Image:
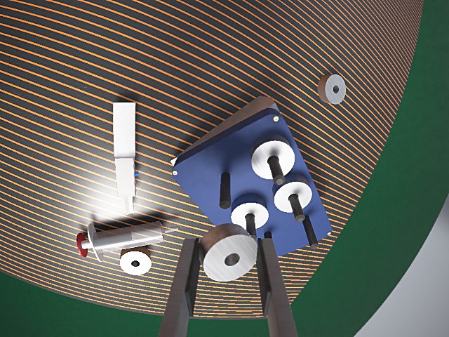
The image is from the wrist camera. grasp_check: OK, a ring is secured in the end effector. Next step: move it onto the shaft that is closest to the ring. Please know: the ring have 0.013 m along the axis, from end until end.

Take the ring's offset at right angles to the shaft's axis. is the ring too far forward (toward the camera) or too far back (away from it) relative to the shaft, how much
too far back, 2.6 mm
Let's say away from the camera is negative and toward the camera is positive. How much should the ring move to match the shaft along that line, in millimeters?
+2.6 mm
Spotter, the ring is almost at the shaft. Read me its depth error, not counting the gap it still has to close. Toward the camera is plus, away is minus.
-2.6 mm
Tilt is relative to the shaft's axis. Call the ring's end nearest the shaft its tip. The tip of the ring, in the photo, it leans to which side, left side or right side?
left
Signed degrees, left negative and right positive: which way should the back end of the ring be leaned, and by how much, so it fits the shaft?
-21°
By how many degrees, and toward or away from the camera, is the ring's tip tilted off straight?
15 degrees, away from the camera.
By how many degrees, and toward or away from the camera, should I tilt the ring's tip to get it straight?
15 degrees, toward the camera.
